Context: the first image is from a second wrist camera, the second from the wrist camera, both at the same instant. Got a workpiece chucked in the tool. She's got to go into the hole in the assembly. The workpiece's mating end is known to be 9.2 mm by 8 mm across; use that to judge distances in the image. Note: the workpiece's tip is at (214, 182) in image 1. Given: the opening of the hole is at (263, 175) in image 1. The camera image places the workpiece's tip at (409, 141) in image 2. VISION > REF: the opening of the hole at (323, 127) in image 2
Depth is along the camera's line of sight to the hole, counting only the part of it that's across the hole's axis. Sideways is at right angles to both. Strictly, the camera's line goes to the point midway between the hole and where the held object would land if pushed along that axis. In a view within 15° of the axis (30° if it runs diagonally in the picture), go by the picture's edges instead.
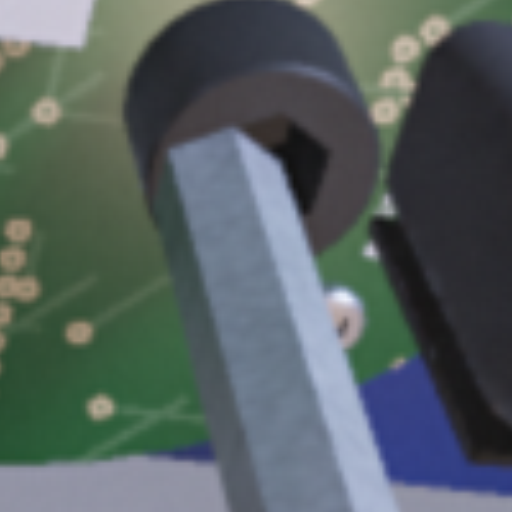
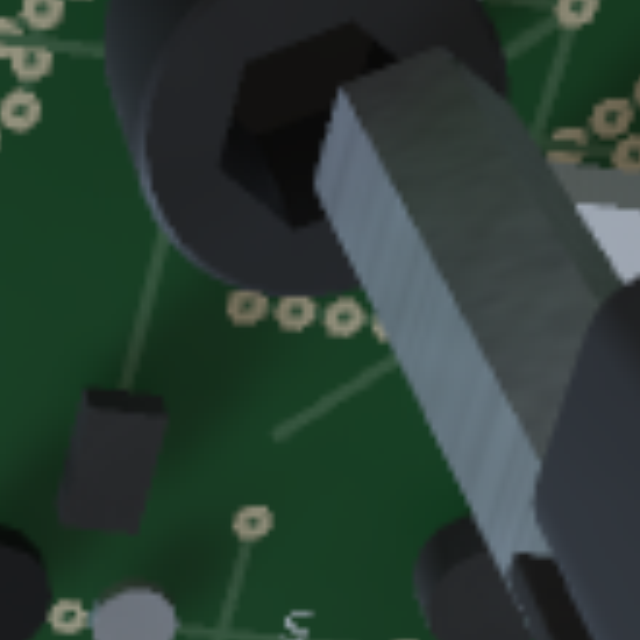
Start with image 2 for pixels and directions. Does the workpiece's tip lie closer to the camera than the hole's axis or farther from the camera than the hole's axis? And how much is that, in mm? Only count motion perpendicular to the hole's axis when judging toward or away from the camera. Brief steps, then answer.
Image 2: tip at (409, 141), hole at (323, 127)
Image 1: tip at (214, 182), hole at (263, 175)
Let g be the gap along the axis, d the offset away from image 2's camera, and s the offset to the right in image 2
s ≈ 3.1 mm
In image 2 it looks 2.3 mm out along the axis: 0.42 g + 0.91 d - 0.02 s = 2.3
In image 1 it looks -0.8 mm out along the axis: 0.5 g - 0.86 d + 0.08 s = -0.8
Solving: g = 1.3 mm, d = 2.0 mm
So: 2.0 mm farther
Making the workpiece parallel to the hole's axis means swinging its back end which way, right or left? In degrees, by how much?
1° left
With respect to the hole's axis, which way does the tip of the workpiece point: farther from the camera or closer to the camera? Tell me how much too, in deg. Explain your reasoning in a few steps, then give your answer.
If it were straight, the workpiece would be seen about 26° from end-on
It's seen about 25° from end-on
Its back end leans 26 - 25 = 1° closer to the camera, so its tip points farther from the camera
So: 1° farther
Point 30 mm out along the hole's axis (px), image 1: (349, 407)
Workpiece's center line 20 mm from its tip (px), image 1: (259, 335)
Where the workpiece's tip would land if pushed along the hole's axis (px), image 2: (404, 130)
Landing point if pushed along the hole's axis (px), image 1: (211, 173)
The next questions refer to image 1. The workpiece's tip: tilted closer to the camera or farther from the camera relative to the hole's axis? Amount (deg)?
1° closer
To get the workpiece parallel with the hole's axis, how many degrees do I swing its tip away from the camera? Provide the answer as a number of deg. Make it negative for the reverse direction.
1
